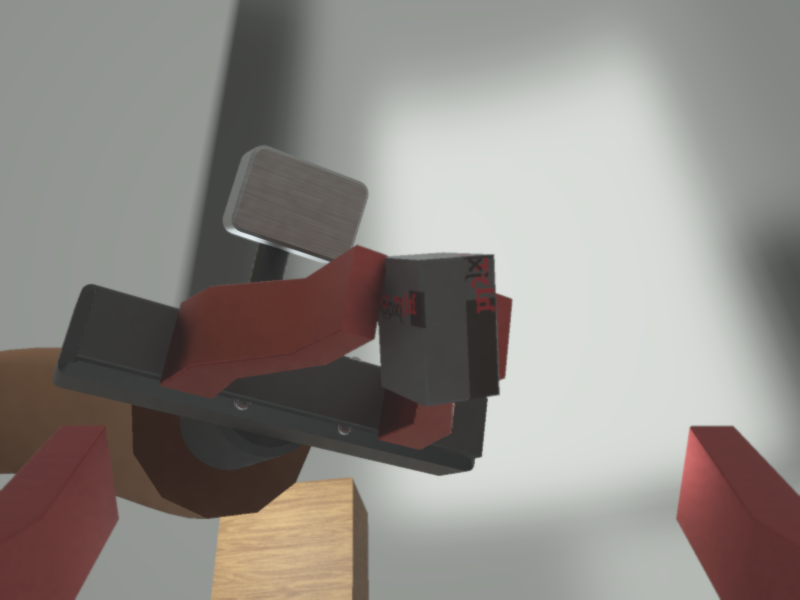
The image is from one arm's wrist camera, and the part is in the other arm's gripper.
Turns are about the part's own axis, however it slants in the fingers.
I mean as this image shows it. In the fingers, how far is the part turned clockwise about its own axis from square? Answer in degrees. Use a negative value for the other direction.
-22
